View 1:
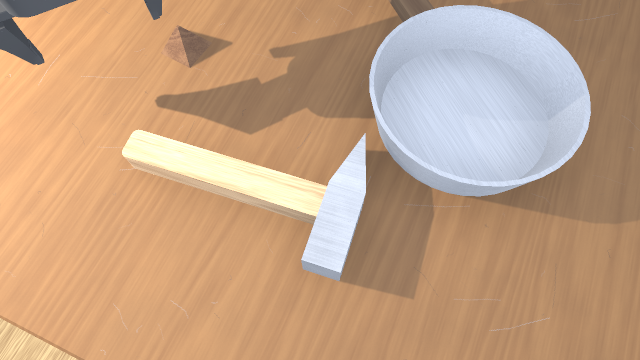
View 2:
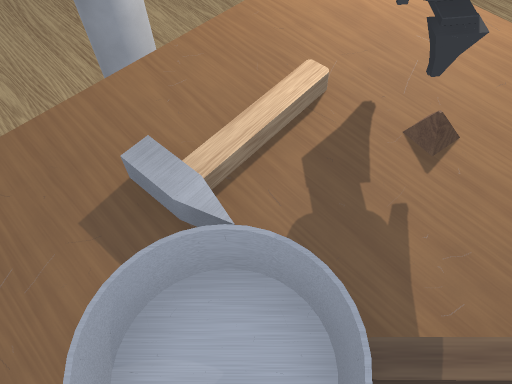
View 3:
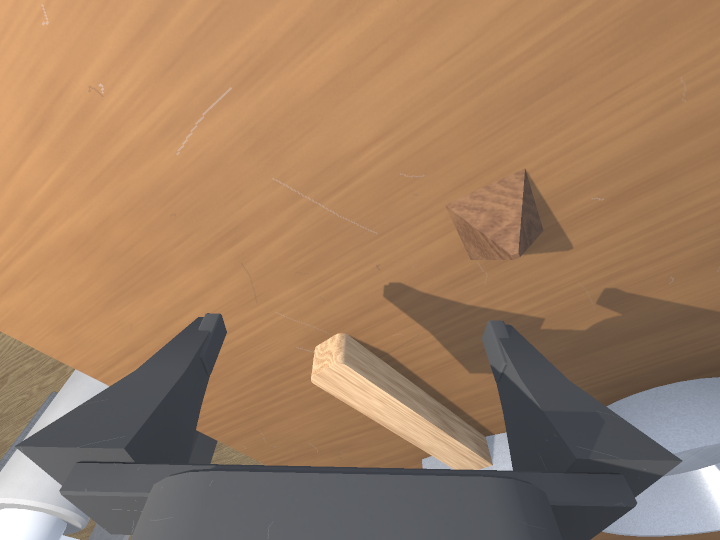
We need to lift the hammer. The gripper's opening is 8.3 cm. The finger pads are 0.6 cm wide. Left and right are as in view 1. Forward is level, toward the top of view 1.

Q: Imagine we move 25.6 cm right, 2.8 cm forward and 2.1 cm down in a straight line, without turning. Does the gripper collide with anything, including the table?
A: Yes.
